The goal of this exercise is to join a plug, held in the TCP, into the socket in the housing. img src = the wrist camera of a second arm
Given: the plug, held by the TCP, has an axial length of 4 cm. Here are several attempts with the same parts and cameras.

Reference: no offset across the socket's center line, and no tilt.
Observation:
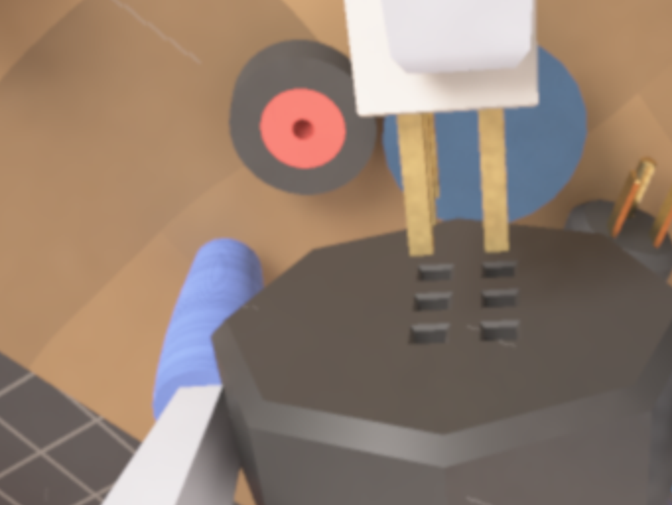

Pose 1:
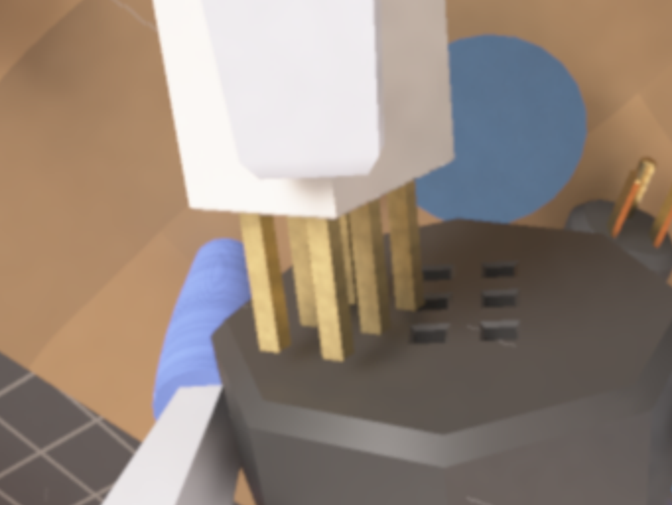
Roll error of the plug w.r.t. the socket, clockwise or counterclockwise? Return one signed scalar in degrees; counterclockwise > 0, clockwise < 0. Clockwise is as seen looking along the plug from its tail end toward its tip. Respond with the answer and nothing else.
-24
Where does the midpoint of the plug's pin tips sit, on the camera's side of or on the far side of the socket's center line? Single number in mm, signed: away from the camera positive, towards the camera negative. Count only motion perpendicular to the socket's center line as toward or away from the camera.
-7
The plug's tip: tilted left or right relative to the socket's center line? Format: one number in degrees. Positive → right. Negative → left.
-1
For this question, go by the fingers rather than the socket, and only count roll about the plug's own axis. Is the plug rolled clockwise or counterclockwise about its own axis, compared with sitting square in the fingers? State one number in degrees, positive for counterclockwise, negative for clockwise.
-24
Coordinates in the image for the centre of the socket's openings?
(466, 300)
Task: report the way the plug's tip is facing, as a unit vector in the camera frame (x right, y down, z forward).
[0.06, 0.87, 0.48]

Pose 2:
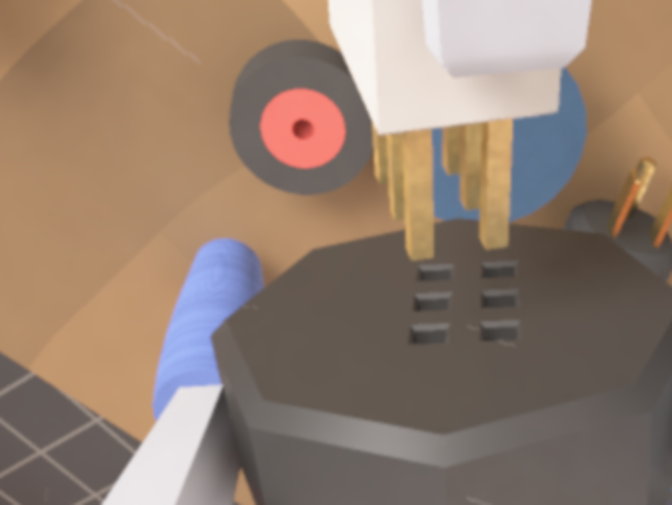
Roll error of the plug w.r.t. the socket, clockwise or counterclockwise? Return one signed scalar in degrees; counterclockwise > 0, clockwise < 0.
16
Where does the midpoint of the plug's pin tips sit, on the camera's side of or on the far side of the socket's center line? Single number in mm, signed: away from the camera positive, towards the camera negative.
-2
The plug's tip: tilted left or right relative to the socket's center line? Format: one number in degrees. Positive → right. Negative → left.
-3
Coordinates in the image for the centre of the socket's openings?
(466, 300)
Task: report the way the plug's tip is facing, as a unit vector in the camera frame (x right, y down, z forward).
[0.01, 0.70, 0.71]

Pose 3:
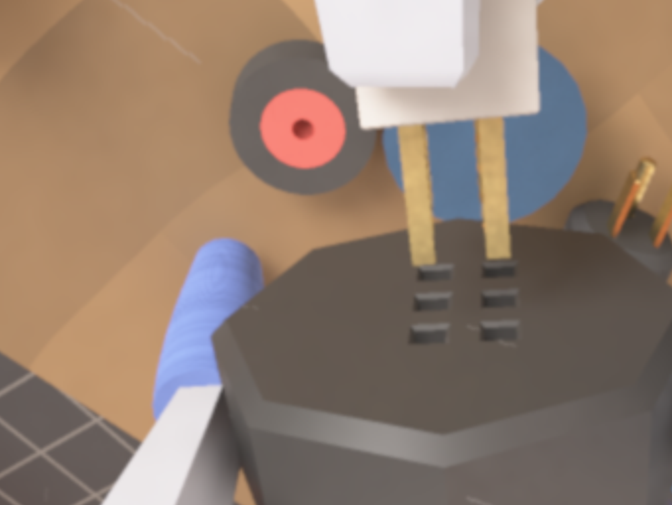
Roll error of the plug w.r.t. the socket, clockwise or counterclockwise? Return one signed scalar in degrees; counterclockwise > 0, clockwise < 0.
3
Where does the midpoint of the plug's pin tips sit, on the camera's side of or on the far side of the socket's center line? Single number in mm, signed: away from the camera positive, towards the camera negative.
0
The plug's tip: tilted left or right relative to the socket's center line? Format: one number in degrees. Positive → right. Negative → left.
1
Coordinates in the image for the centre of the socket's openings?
(466, 300)
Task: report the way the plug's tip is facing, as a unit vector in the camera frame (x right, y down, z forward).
[0.08, 0.80, 0.59]

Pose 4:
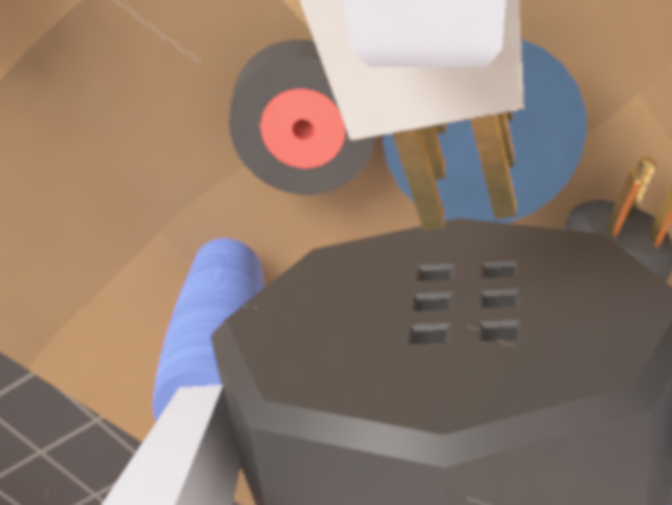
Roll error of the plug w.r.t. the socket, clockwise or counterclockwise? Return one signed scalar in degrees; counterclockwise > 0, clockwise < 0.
-2
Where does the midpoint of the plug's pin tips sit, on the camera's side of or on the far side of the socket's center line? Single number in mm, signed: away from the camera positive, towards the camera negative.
5
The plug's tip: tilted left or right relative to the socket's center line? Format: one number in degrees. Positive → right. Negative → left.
9
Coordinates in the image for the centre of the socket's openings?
(466, 300)
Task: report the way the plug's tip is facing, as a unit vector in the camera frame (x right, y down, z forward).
[0.22, 0.54, 0.82]

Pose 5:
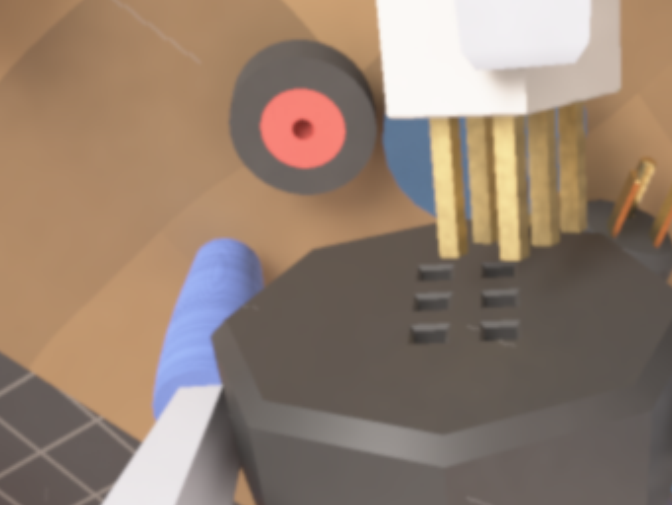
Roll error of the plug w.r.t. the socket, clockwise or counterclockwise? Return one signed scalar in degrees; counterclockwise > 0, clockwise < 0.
-28
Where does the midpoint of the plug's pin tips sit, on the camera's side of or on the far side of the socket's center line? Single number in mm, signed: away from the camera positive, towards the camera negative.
7
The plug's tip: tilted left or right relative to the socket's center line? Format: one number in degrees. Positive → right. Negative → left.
1
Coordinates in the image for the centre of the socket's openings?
(466, 300)
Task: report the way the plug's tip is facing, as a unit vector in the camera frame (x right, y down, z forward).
[0.08, 0.91, 0.41]

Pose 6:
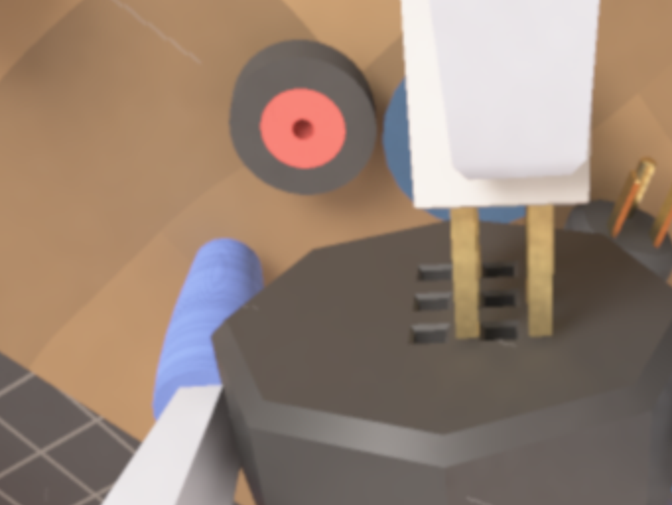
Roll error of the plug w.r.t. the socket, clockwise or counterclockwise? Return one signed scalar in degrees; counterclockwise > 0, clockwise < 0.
0
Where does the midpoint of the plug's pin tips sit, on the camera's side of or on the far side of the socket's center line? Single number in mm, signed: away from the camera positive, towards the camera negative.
-2
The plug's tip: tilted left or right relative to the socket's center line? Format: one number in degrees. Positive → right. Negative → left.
-1
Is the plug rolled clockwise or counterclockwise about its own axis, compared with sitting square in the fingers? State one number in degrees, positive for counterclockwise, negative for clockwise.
0
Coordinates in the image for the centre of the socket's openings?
(466, 300)
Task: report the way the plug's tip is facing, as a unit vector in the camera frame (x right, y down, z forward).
[0.05, 0.82, 0.57]

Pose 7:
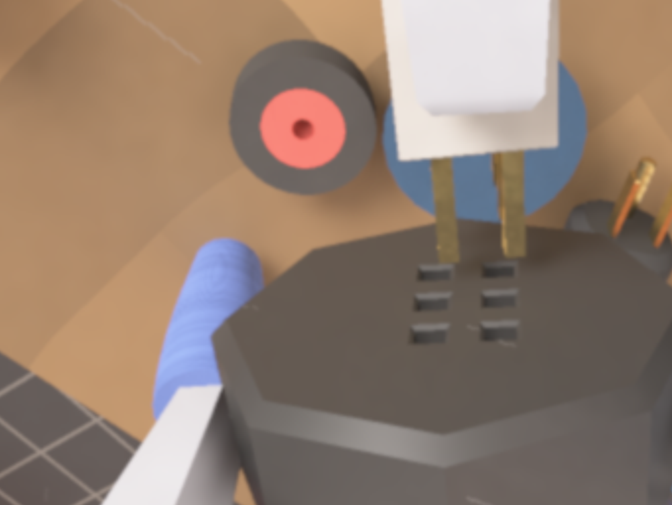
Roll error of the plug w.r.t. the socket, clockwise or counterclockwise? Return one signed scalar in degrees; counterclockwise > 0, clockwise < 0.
5
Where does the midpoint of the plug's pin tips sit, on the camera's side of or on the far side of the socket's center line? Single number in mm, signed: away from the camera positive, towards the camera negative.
14
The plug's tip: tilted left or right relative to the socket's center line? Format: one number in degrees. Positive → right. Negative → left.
0
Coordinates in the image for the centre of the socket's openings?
(466, 300)
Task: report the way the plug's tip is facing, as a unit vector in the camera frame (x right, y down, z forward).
[0.07, 0.68, 0.73]
